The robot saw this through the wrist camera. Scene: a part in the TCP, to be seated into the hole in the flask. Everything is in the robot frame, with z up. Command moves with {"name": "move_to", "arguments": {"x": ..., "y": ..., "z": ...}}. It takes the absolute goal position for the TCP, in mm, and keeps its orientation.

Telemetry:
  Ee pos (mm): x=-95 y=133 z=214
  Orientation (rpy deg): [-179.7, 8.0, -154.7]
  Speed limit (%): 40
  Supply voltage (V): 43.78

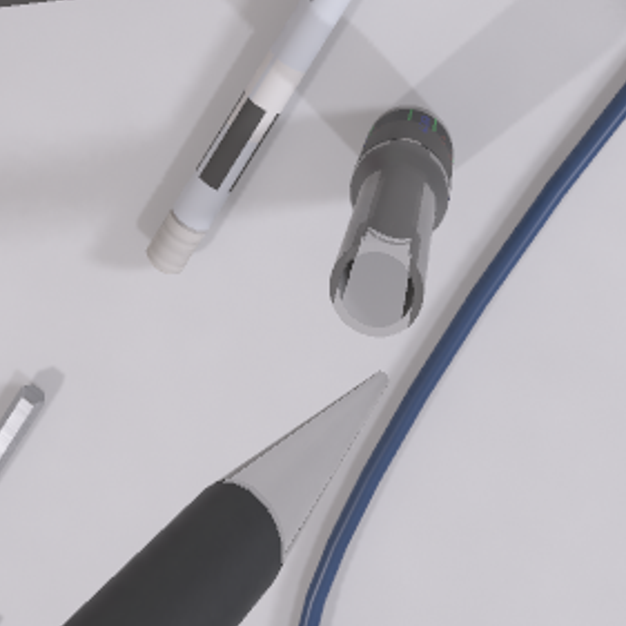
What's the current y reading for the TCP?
133
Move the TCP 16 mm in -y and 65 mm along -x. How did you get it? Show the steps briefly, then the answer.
Now at x=-95 y=133 z=214
Move by x=-65 y=-16 z=0
x: -95 - 65 = -160
y: 133 - 16 = 117
z: 214 + 0 = 214
Final answer: {"name": "move_to", "arguments": {"x": -160, "y": 117, "z": 214}}
